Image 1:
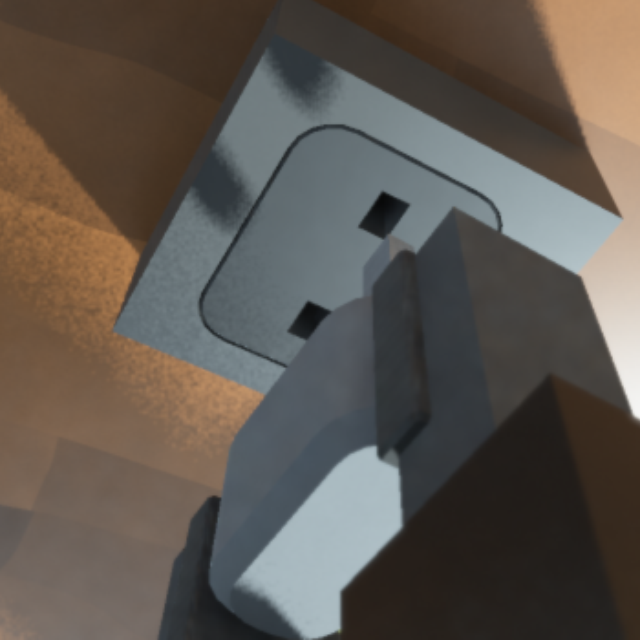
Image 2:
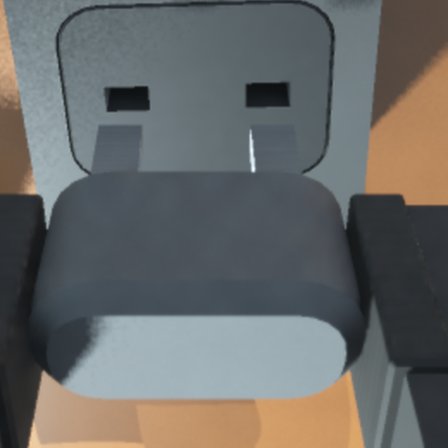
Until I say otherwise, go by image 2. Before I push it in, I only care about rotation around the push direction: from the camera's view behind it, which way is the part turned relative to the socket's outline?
Clockwise
